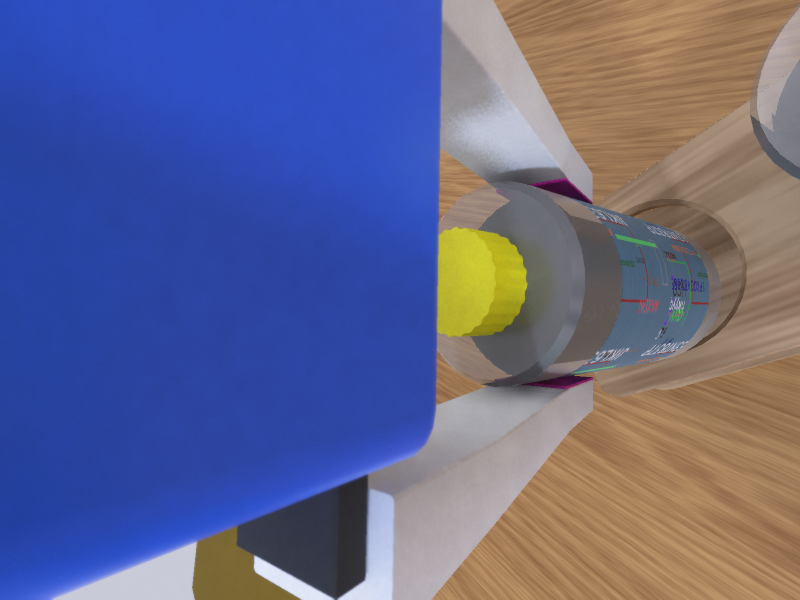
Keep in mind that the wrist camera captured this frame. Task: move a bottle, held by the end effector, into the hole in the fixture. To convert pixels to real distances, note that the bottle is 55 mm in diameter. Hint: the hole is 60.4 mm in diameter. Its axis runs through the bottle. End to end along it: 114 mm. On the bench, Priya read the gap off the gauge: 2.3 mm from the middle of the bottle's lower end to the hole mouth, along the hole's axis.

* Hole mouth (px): [652, 277]
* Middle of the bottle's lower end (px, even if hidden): [643, 293]
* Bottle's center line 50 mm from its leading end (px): [582, 290]
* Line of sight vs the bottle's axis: 22 deg
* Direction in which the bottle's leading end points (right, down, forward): [0.77, 0.02, 0.63]
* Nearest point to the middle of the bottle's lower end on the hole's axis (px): [649, 276]
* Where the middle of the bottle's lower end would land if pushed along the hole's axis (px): [646, 294]
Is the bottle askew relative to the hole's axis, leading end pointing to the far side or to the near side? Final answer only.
Far side
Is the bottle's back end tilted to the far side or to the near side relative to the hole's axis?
Near side
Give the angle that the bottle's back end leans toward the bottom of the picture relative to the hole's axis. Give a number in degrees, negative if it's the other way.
1
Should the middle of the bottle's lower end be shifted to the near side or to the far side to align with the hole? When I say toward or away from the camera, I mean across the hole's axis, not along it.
Near side
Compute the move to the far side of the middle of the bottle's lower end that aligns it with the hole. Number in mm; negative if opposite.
-1.2
